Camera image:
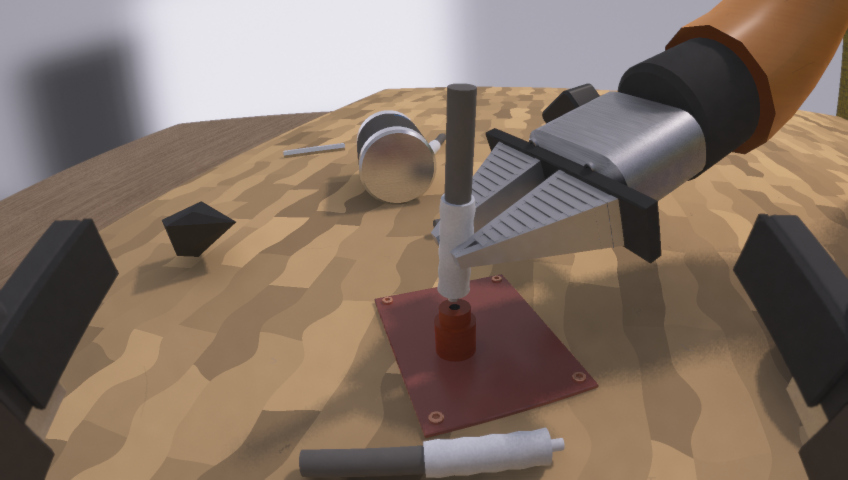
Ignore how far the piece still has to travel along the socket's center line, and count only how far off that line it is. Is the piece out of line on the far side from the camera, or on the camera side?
On the far side from the camera, 1 mm.
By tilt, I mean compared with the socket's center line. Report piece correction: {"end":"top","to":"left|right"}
{"end":"top","to":"left"}
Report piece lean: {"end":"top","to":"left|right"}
{"end":"top","to":"right"}
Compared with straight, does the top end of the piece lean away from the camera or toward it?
toward
